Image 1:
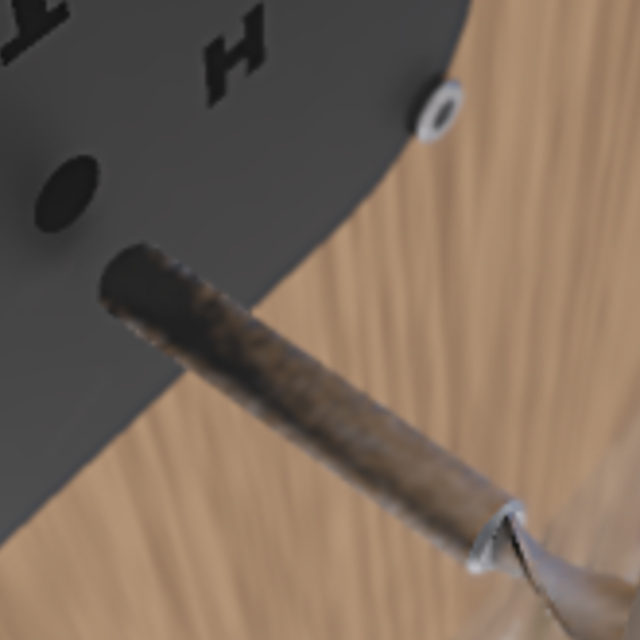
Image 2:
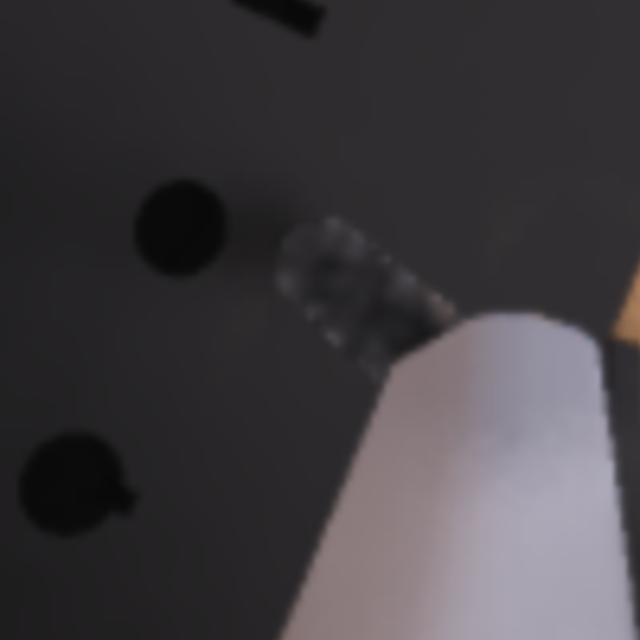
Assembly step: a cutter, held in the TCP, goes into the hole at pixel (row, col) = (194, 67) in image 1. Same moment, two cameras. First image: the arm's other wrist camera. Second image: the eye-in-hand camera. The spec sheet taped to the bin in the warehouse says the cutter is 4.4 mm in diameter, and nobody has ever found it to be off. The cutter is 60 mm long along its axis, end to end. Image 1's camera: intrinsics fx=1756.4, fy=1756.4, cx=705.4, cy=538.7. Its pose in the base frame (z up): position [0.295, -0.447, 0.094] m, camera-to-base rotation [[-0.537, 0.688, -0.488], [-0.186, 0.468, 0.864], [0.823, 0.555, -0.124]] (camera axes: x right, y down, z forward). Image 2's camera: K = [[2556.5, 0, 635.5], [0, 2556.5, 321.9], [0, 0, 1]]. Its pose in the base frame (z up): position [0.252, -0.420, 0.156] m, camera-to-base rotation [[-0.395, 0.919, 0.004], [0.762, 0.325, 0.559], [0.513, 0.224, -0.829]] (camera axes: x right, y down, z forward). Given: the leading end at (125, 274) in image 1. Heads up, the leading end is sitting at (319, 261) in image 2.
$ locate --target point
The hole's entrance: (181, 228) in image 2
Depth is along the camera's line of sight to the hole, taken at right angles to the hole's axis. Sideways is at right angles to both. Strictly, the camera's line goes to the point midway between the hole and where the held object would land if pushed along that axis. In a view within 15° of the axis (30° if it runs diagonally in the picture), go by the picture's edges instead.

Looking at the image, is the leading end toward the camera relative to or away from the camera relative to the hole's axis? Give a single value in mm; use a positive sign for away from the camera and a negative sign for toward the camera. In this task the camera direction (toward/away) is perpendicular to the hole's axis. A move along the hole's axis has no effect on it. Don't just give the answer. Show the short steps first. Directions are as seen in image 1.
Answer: Image 1: leading end at (125, 274), hole at (67, 194)
Image 2: leading end at (319, 261), hole at (181, 228)
Let g be the gap along the axis, d the offset away from image 1's camera, and s the offset downward in image 1
s ≈ 1.8 mm
In image 1 it looks 4.7 mm out along the axis: 0.87 g + 0.49 d - 0.01 s = 4.7
In image 2 it looks 6.4 mm out along the axis: 0.41 g + 0.77 d + 0.48 s = 6.4
Solving: g = 2.0 mm, d = 6.1 mm
Answer: 6.1
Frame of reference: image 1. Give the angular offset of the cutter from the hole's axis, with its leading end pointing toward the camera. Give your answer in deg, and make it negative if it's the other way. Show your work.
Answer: If it were straight, the cutter would be seen about 63° from end-on
It's seen about 54° from end-on
Its rear end leans 63 - 54 = 9° toward the camera, so its leading end points away from the camera
Answer: -9
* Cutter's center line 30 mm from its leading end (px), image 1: (548, 573)
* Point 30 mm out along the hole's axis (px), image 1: (541, 517)
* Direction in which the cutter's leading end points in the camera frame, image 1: [-0.80, -0.54, 0.28]
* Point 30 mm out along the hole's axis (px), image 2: (480, 386)
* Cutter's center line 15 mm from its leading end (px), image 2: (412, 343)
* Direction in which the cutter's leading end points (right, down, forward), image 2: [-0.37, -0.25, 0.89]
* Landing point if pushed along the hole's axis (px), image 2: (301, 253)
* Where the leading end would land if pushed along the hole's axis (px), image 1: (96, 254)
